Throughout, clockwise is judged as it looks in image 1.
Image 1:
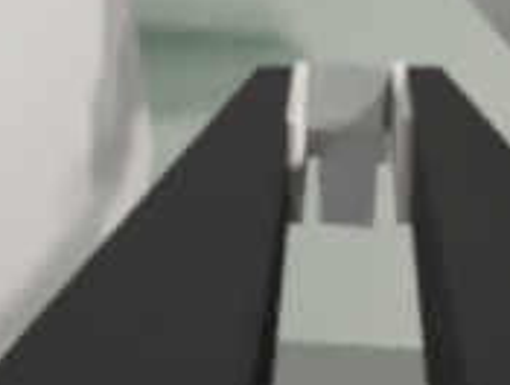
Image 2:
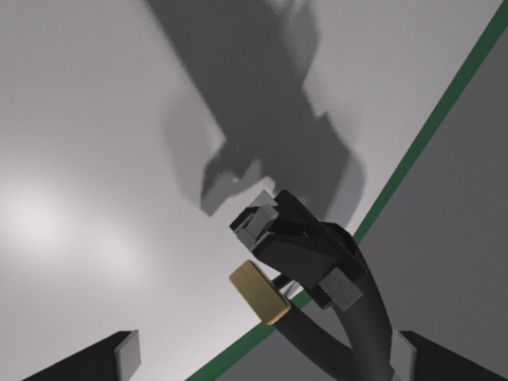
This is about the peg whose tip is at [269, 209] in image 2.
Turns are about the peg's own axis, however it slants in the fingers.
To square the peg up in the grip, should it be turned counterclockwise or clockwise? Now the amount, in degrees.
Counterclockwise, 6°

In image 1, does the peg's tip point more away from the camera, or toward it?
Away
